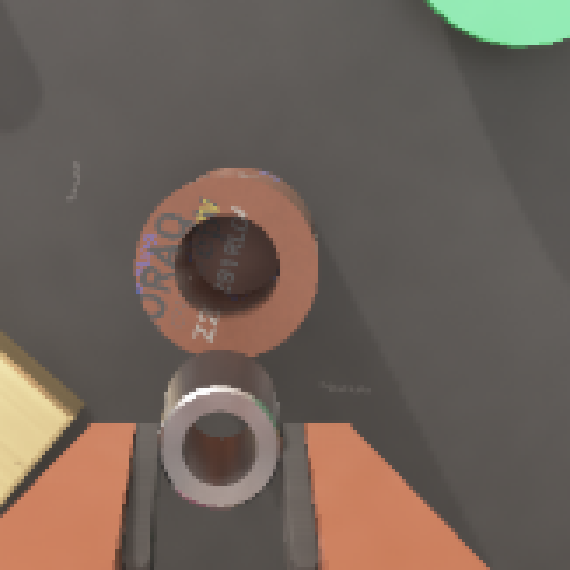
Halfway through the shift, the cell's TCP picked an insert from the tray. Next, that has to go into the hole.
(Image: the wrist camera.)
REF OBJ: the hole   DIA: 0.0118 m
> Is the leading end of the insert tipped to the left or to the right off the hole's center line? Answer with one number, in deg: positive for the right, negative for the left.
-3

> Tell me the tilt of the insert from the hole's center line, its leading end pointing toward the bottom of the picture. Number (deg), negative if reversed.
-4

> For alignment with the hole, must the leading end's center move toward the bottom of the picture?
No

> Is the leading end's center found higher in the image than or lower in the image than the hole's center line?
Lower

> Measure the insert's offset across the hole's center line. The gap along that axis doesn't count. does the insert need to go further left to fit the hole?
yes

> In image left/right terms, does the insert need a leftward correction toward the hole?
Yes
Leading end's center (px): (221, 404)
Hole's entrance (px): (226, 267)
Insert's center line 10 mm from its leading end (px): (220, 434)
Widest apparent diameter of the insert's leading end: 111 px
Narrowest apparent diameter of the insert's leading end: 109 px
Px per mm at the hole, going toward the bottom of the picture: 9.0
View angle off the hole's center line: 6°
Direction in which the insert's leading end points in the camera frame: [0.01, -0.05, 1.00]

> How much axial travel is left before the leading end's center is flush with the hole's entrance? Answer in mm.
Can't tell exactly from nearly end-on: about 24 to 43 mm. A look from the side would help.
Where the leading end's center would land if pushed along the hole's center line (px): (238, 346)
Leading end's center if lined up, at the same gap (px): (206, 305)
